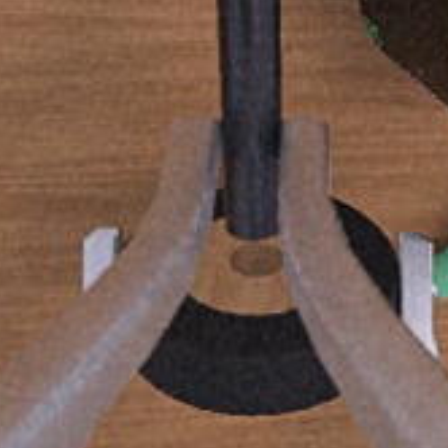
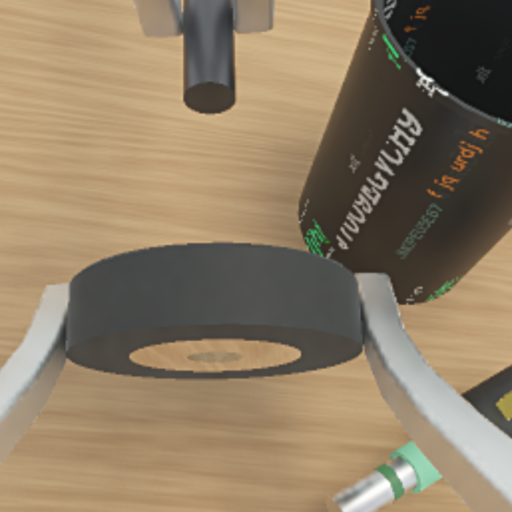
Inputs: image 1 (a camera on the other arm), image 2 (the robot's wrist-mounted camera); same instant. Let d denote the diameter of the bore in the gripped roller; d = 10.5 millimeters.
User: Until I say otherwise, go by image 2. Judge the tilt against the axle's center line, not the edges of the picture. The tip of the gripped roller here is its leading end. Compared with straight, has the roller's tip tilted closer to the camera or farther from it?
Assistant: Closer to the camera.
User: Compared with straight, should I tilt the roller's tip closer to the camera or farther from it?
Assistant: Farther from the camera.
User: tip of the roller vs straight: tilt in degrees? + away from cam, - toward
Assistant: -4°
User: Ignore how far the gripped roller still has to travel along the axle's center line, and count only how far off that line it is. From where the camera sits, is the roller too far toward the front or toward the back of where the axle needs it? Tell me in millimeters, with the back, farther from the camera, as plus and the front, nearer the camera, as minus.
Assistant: +26 mm
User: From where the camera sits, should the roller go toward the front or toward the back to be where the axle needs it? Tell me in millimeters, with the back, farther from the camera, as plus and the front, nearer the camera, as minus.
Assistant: -26 mm
